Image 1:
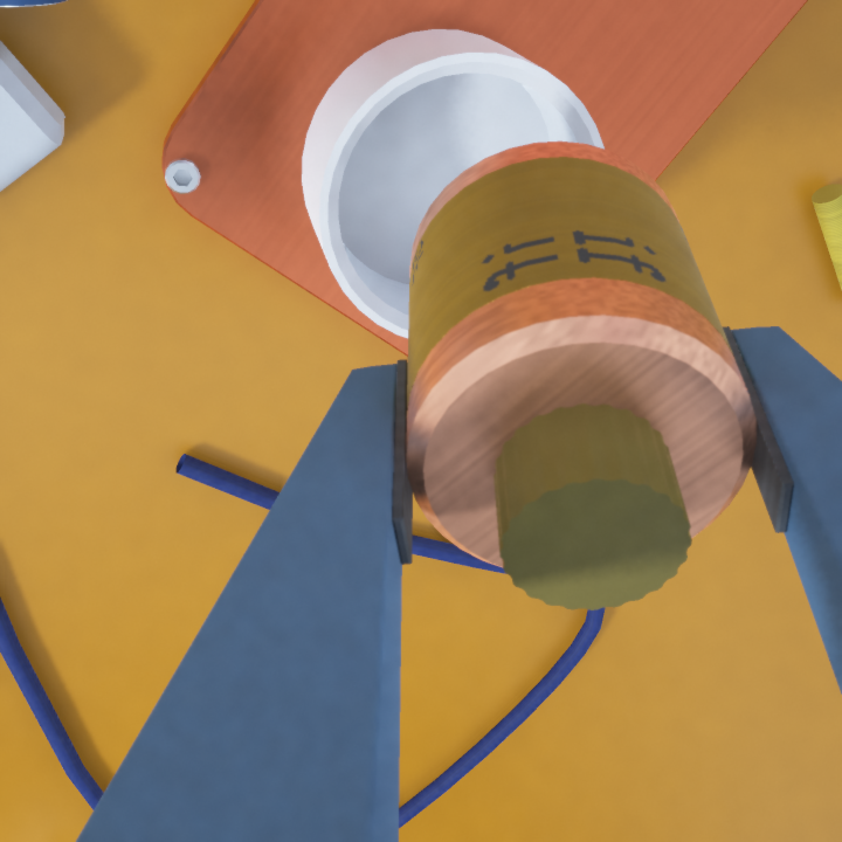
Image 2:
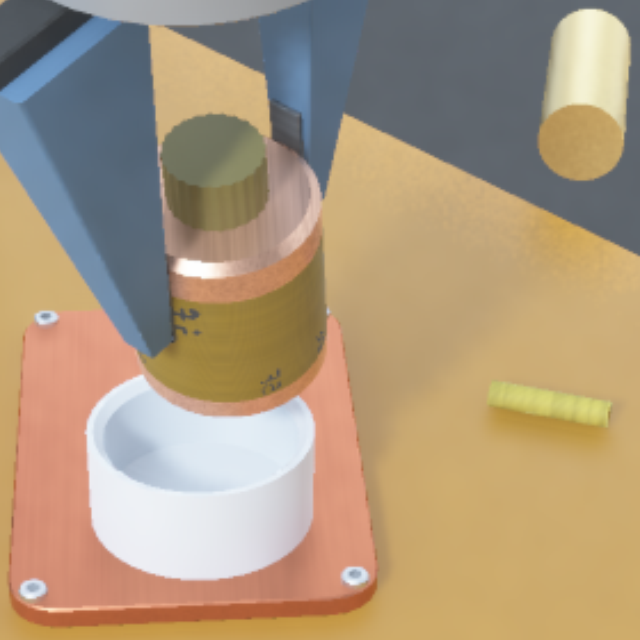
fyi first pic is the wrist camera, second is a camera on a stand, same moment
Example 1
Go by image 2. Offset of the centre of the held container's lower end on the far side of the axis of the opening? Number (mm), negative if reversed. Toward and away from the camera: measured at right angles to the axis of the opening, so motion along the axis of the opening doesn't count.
+2

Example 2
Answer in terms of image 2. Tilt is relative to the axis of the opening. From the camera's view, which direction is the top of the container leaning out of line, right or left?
Left

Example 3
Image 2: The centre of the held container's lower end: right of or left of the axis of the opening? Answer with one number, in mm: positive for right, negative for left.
+7

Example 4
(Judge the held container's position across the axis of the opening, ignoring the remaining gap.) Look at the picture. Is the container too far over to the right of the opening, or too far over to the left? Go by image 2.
right

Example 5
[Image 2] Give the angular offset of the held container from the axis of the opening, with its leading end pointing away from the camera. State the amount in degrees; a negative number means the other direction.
+16

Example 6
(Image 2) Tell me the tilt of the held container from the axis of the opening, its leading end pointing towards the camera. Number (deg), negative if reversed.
-16
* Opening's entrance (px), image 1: (467,209)
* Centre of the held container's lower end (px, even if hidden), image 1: (544,262)
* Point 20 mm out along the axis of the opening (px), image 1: (503,251)
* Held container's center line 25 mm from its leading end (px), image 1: (561,360)
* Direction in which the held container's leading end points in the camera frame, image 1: [0.00, -0.64, 0.77]
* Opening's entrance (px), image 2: (201,428)
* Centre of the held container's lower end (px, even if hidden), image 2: (232,349)
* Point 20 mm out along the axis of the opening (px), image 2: (199,351)
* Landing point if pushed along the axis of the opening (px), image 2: (233,421)
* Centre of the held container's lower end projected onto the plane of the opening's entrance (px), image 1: (507,222)
